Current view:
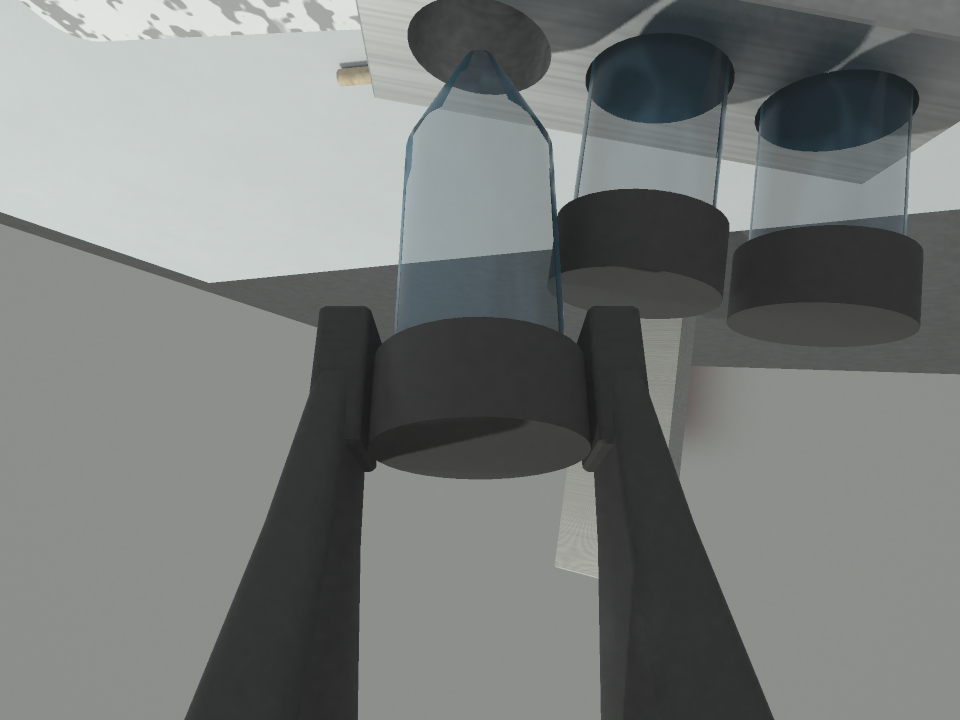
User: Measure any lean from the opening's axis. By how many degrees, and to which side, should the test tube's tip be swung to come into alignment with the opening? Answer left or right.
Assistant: 7 degrees, right
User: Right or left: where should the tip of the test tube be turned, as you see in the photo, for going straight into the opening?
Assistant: right
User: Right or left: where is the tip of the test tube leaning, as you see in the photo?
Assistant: left
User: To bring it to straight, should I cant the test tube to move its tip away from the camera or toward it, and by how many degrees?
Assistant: Tip toward the camera, 16°
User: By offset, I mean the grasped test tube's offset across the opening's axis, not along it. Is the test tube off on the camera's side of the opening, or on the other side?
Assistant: the other side
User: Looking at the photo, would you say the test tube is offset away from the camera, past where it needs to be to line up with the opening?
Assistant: Yes
